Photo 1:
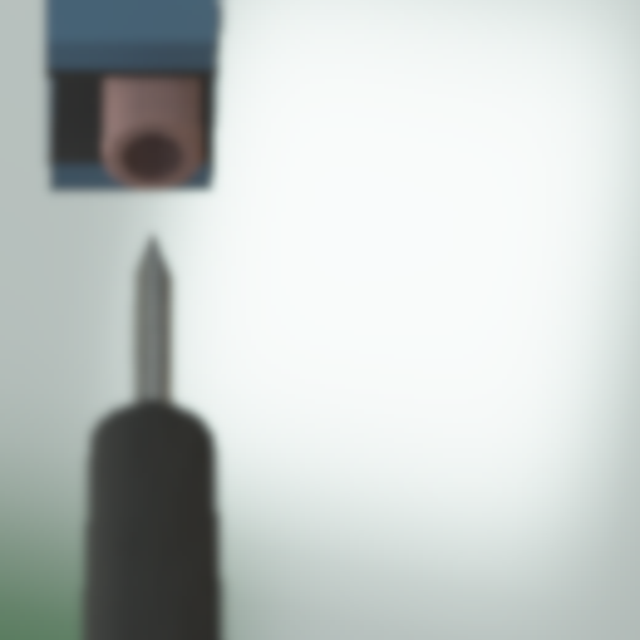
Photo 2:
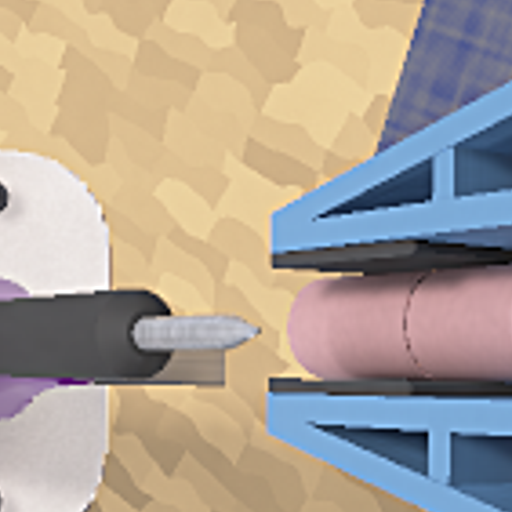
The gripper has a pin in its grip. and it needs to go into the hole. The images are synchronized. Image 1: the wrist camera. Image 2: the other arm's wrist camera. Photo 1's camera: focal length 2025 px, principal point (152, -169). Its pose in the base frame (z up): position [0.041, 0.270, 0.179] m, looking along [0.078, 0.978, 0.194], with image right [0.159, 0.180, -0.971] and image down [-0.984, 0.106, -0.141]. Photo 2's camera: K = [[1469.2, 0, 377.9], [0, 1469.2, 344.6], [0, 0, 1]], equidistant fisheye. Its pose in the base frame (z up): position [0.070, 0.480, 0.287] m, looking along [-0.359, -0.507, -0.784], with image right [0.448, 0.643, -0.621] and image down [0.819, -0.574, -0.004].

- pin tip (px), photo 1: (152, 236)
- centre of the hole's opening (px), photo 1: (152, 157)
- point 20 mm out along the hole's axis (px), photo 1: (152, 345)
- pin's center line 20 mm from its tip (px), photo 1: (152, 445)
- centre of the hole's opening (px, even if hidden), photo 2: (326, 328)
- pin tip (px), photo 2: (259, 330)
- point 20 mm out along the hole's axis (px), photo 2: (188, 332)
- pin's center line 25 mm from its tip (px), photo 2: (112, 334)
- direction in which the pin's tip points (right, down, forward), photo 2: [0.61, -0.01, -0.79]
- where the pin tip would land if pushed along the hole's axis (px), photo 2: (326, 328)
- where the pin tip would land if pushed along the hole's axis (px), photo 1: (152, 157)
